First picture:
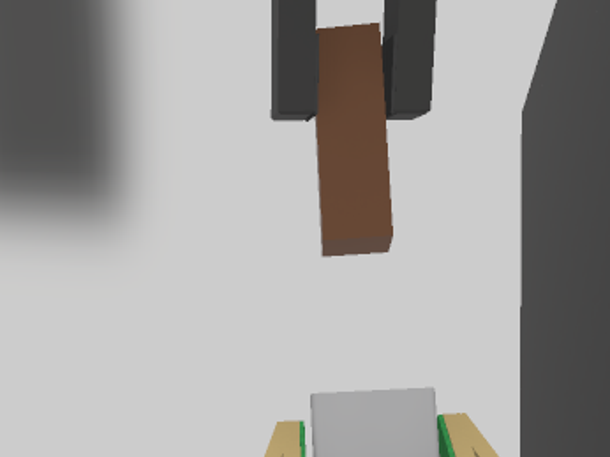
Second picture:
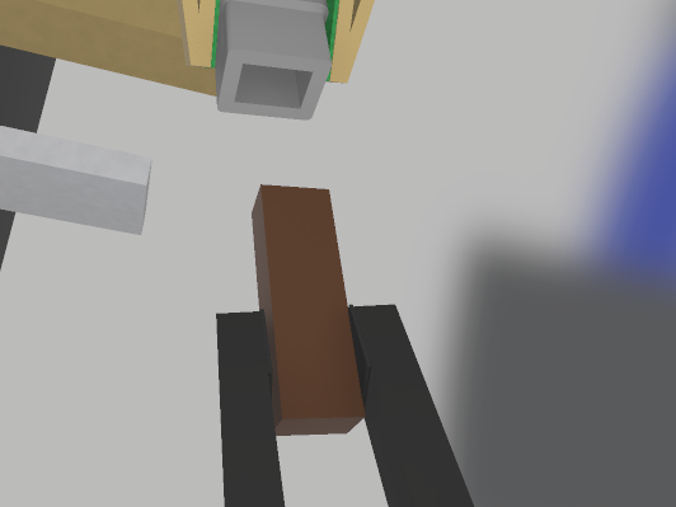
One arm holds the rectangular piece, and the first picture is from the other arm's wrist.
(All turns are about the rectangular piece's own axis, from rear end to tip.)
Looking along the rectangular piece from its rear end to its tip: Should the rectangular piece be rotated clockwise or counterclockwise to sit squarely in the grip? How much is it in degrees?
counterclockwise, 9°
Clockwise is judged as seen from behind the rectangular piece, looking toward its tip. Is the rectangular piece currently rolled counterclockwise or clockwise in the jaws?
clockwise
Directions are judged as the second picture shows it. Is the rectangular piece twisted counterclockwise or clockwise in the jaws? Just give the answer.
clockwise
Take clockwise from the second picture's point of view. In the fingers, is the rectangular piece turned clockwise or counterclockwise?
clockwise
